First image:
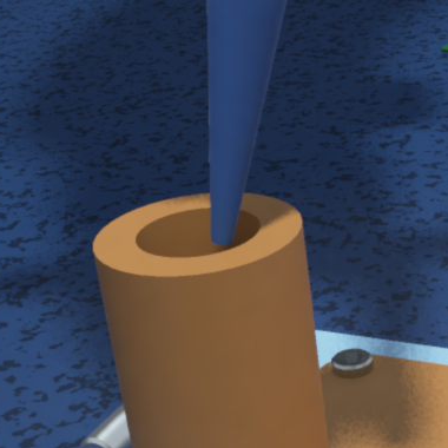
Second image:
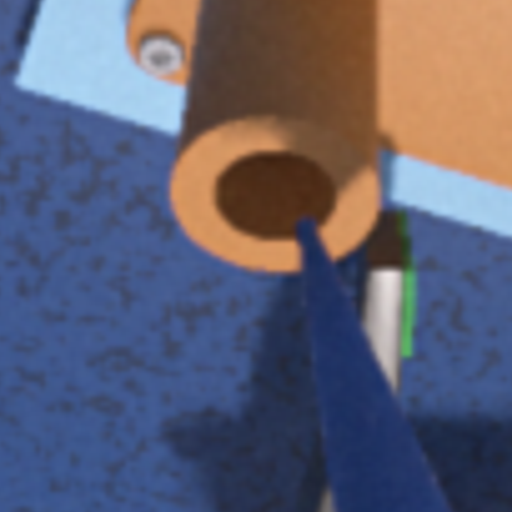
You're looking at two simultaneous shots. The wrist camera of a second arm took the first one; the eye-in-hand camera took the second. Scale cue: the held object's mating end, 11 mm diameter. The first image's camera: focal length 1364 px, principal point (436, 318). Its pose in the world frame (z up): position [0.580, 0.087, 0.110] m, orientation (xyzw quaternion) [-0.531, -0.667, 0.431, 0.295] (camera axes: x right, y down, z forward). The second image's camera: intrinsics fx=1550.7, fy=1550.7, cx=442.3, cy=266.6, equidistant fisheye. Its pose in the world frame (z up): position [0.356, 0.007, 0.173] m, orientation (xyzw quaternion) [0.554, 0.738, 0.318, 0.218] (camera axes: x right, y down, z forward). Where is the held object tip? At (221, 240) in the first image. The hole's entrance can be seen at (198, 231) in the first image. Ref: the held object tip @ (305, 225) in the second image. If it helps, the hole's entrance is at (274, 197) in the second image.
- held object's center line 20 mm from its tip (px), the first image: (241, 48)
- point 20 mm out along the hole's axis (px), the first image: (168, 41)
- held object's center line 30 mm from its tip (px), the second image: (370, 447)
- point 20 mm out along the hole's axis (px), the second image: (265, 342)
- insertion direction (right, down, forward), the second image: [-0.03, -0.71, 0.70]
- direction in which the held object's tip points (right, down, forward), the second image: [-0.26, -0.69, 0.68]
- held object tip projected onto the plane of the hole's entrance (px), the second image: (305, 222)
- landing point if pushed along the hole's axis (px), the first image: (222, 244)
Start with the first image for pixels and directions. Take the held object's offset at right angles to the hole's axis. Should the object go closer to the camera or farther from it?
Farther
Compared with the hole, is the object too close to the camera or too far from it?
Too close
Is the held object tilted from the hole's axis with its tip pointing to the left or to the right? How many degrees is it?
left, 13°
